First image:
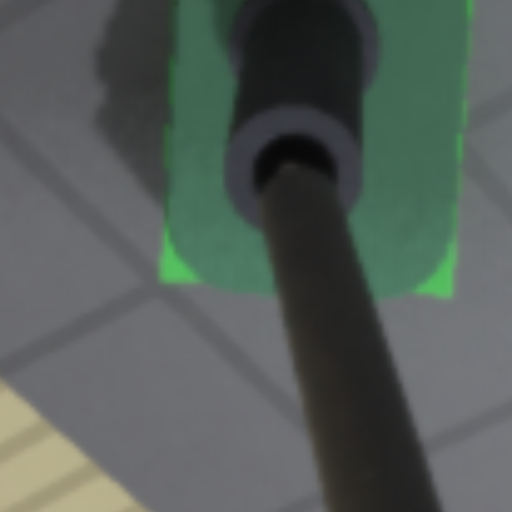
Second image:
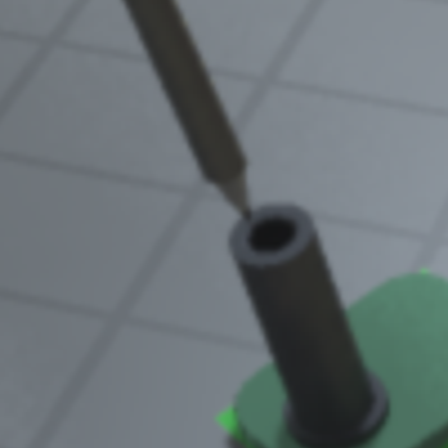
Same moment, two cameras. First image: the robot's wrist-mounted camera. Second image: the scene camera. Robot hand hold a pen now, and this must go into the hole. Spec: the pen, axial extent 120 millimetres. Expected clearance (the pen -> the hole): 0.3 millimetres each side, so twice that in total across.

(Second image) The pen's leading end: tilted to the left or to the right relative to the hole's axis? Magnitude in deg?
Right, 3 deg
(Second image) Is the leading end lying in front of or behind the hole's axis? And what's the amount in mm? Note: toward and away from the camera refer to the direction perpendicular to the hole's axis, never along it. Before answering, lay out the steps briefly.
The second image: leading end at [248, 221], hole at [270, 233]
The first image: leading end at [287, 164], hole at [293, 173]
Let g be the gap along the axis, d the offset away from the second image's camera, and s the offset to the right in the second image
s ≈ -2.7 mm
In the second image it looks 3.3 mm out along the axis: 0.74 g + 0.67 d = 3.3
In the first image it looks -0.6 mm across the axis (right is positive): 0.94 d - 0.34 s = -0.6
Solving: g = 5.9 mm, d = -1.6 mm
Final answer: In front, 1.6 mm
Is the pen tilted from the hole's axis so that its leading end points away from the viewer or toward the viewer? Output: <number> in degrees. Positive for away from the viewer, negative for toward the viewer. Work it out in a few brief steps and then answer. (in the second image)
Leading end at [248, 221]
30 mm back along its center line: [187, 85]
If it were straight, that would be at [200, 94]
The difference has a component of 13.9 px away from the viewer
At about 3.87 px/mm, that's 13.9 / 3.87 = 3.6 mm
Its back end leans asin(3.6 / 30) = 7° that way, so its leading end points toward the viewer
Final answer: -7
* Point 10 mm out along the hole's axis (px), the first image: [290, 208]
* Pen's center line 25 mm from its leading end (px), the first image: [314, 259]
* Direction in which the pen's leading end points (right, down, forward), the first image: [-0.13, -0.24, 0.96]
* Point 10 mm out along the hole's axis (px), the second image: [255, 192]
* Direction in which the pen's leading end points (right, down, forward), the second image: [0.41, 0.78, 0.47]
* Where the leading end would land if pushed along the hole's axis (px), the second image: [258, 245]
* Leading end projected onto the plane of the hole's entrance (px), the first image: [289, 144]
